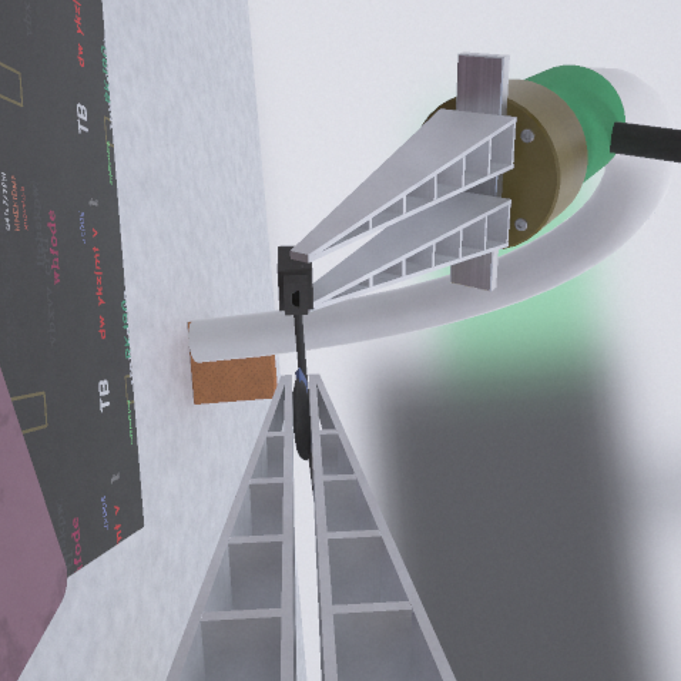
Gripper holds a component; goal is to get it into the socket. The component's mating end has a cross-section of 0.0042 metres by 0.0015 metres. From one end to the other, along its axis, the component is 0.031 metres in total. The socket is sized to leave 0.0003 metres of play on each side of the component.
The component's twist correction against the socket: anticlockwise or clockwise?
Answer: The twist correction is clockwise.
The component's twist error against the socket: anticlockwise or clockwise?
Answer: The twist error is anticlockwise.
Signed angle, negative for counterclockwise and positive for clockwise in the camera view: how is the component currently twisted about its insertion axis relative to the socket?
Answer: -22.7°
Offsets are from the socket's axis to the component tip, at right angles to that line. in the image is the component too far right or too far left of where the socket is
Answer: too far right
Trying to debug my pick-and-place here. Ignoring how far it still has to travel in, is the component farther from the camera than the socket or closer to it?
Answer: Farther
